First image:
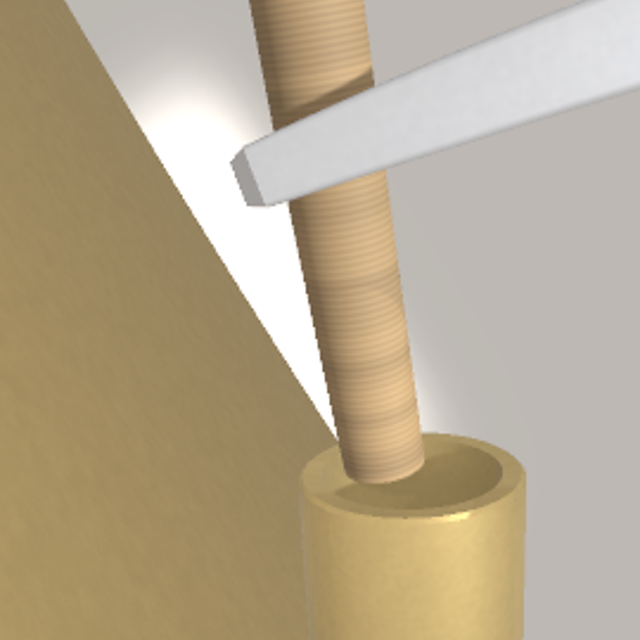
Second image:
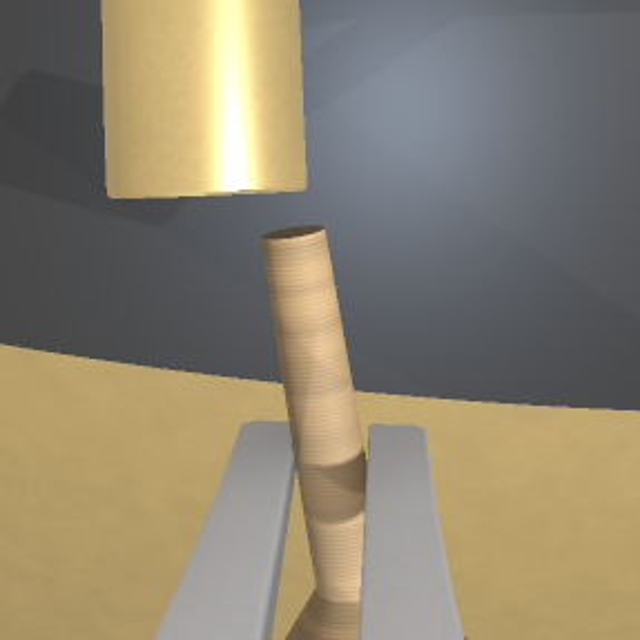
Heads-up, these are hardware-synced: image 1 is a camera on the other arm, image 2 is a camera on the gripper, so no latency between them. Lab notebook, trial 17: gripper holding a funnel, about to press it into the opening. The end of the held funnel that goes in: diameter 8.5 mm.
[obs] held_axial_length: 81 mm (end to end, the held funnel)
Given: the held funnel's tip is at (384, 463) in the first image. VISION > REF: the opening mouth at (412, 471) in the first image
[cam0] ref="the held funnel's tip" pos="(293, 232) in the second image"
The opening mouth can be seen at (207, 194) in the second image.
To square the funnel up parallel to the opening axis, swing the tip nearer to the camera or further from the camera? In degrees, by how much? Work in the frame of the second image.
further, 6.3°
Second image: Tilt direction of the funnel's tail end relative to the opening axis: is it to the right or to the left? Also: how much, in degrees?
right, 6.2°
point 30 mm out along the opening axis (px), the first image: (406, 143)
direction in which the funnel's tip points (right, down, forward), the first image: [0.13, 0.92, 0.37]
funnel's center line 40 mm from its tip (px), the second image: (349, 564)
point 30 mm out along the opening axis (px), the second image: (224, 471)
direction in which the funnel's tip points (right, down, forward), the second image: [-0.14, -0.99, -0.04]
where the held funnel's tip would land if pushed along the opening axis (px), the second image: (291, 191)
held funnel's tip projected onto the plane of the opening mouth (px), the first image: (386, 511)
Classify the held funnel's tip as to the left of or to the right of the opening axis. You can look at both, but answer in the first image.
left
